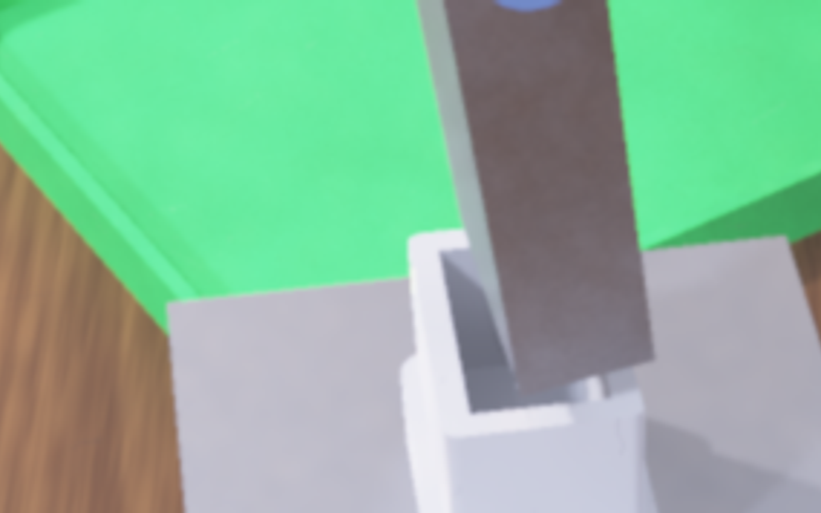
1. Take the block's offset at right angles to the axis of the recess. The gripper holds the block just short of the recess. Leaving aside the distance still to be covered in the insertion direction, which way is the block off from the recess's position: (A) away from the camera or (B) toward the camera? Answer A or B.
B
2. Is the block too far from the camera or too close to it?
Too close to the camera, by 3.6 mm.
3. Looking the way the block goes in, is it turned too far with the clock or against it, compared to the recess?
Against it
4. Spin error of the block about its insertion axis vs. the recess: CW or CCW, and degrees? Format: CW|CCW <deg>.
CCW 6
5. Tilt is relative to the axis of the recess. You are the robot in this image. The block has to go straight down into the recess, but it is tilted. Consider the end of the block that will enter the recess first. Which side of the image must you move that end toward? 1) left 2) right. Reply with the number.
1
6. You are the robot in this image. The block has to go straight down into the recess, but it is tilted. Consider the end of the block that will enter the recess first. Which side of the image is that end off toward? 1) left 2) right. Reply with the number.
2
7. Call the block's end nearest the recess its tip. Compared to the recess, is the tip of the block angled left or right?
Right.
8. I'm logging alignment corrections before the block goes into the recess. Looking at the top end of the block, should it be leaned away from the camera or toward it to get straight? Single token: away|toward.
away
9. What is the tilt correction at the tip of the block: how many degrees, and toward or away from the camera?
7° toward the camera
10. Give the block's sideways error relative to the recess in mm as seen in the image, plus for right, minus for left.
+3.5 mm
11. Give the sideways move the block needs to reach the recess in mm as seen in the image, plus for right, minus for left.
-3.5 mm
